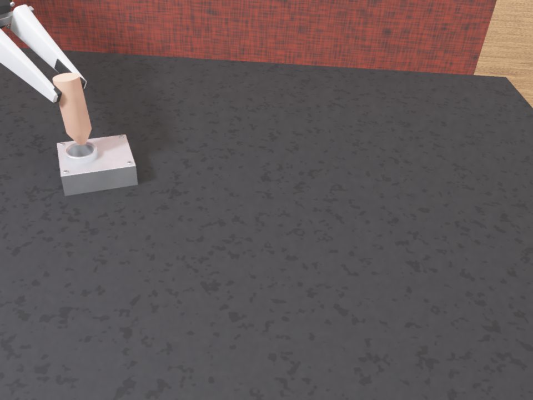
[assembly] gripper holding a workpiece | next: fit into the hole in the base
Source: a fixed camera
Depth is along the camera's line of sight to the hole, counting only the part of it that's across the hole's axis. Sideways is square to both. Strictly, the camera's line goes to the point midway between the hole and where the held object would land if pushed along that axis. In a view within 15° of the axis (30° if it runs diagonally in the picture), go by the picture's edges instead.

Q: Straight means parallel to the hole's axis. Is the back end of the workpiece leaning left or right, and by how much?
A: Left, 4°

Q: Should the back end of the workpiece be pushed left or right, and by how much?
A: Right, 4°

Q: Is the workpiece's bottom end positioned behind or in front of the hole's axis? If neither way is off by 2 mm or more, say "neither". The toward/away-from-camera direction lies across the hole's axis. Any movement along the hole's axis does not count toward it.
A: Behind

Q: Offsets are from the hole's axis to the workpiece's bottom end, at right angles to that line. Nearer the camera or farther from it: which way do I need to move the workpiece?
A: Nearer the camera.

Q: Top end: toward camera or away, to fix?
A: toward

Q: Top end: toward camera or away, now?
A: away

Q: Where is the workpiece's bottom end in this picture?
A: x=82, y=143

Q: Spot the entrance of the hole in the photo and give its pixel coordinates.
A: x=80, y=149

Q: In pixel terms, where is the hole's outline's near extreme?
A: x=81, y=155

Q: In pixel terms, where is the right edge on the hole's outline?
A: x=93, y=147

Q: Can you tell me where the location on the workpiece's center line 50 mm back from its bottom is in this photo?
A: x=71, y=100

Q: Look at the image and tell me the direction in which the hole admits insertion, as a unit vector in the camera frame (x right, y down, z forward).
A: [-0.06, 0.80, 0.60]

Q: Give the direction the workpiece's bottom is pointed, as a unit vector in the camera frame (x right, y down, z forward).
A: [0.03, 0.84, 0.54]

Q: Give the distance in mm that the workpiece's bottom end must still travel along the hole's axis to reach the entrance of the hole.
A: 3.5 mm

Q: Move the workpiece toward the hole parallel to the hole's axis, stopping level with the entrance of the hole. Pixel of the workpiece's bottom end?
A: x=82, y=146

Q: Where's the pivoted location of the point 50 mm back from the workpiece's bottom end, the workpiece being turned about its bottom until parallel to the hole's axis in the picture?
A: x=75, y=101

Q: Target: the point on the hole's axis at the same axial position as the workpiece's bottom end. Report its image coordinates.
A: x=80, y=146
